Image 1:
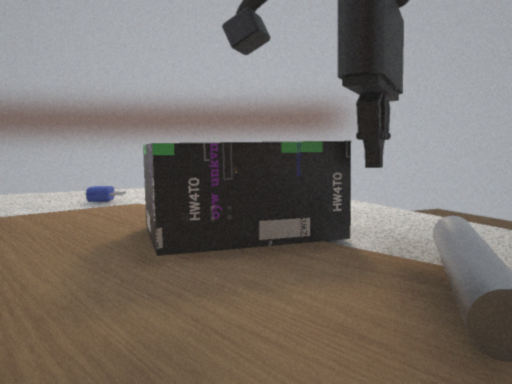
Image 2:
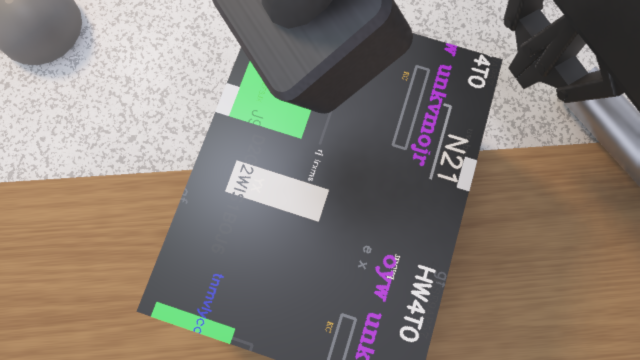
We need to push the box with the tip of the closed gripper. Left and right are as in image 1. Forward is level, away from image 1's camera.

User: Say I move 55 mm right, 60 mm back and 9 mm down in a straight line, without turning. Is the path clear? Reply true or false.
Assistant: true
